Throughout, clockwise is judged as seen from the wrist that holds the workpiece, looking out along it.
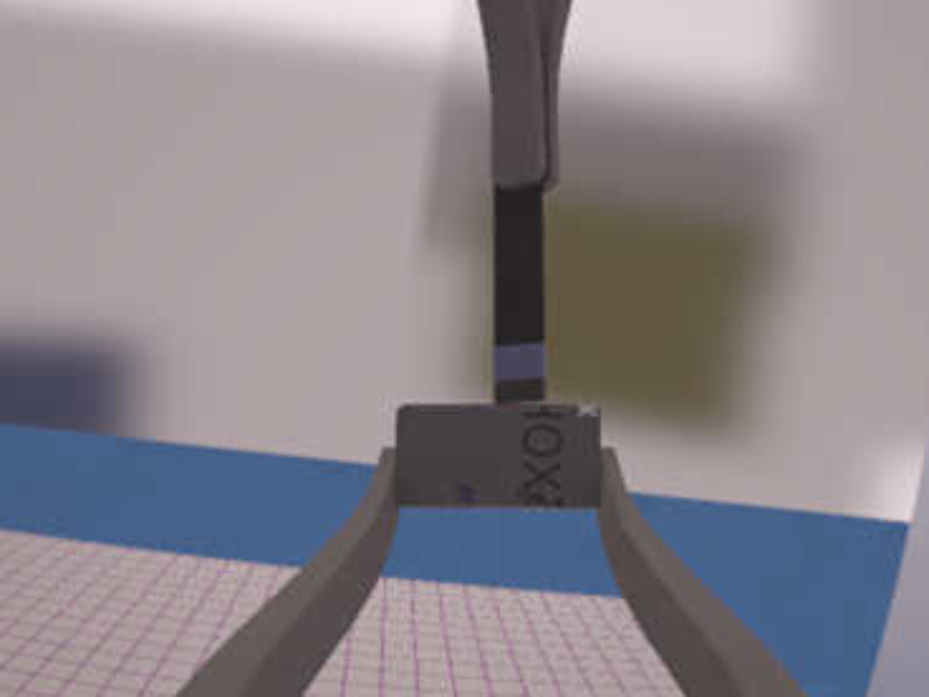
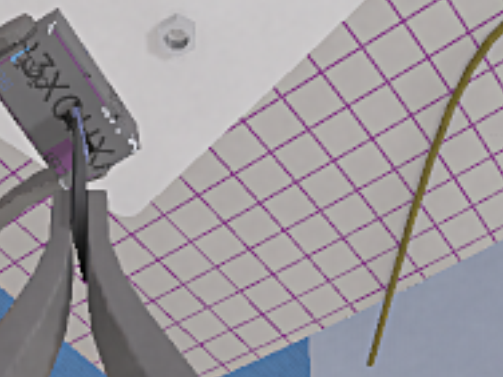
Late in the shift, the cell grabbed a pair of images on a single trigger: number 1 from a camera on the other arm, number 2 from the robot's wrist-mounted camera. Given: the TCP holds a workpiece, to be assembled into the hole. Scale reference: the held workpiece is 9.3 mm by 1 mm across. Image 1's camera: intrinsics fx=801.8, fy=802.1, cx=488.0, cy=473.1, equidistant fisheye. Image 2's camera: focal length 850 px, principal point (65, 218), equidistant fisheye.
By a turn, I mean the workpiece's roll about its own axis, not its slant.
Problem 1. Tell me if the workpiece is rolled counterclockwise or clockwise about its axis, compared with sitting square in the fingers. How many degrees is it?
11° counterclockwise

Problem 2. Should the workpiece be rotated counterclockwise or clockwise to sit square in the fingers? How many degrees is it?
11° clockwise
